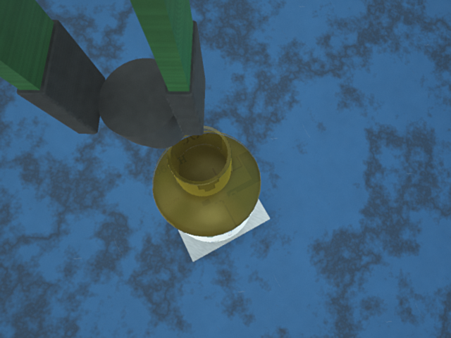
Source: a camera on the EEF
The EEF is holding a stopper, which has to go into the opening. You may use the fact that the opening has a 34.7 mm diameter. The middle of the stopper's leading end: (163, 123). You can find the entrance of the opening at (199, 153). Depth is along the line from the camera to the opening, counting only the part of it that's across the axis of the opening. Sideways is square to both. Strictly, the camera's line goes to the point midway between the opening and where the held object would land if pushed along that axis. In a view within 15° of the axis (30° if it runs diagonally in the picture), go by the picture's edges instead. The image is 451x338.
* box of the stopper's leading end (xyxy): [137, 99, 188, 148]
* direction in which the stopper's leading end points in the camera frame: [0.12, 0.24, 0.96]
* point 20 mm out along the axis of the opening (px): (195, 139)
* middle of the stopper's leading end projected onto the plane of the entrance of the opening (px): (173, 144)
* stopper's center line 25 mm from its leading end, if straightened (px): (148, 94)

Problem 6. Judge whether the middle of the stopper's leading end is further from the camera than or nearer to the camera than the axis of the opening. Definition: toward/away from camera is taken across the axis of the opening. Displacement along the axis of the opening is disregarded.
further

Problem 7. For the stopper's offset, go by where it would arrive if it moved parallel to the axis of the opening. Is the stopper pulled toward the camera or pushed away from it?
pushed

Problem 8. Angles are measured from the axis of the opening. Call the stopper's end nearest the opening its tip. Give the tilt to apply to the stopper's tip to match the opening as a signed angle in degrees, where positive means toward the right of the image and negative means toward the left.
-8°

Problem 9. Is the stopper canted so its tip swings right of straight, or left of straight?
Right
